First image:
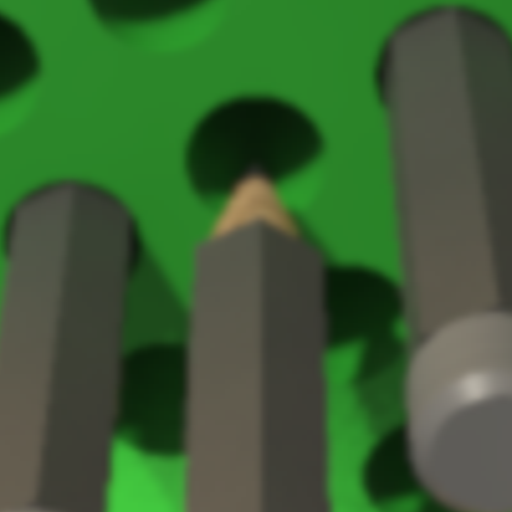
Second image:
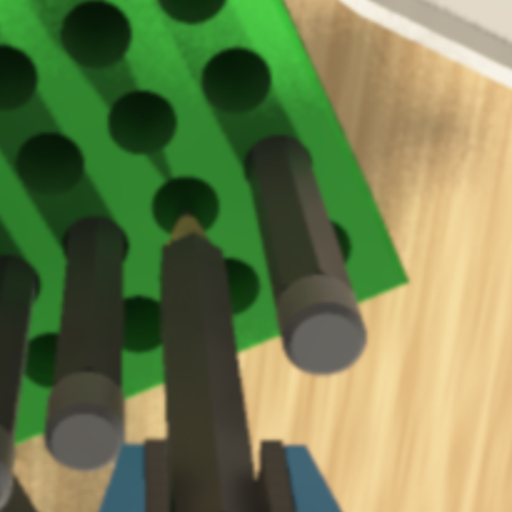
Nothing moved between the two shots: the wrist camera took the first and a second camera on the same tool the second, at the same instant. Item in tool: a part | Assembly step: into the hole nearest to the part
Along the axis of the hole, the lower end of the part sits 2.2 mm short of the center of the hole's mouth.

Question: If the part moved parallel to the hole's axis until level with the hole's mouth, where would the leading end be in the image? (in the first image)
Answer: (256, 159)
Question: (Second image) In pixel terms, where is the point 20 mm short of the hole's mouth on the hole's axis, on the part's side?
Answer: (191, 268)
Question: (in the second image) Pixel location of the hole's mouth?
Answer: (185, 207)
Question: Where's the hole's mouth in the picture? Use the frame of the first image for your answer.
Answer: (255, 160)
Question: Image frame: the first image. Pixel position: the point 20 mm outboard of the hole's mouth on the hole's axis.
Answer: (255, 292)
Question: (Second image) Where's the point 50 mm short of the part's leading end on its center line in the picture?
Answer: (203, 398)
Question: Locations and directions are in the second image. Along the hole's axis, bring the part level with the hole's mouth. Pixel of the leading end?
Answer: (185, 207)
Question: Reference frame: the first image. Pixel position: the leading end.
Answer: (256, 173)
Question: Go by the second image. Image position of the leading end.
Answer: (186, 213)
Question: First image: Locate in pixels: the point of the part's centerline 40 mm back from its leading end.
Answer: (256, 468)
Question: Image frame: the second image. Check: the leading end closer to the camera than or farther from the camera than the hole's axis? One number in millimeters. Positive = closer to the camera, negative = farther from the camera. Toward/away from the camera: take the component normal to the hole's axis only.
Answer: 0
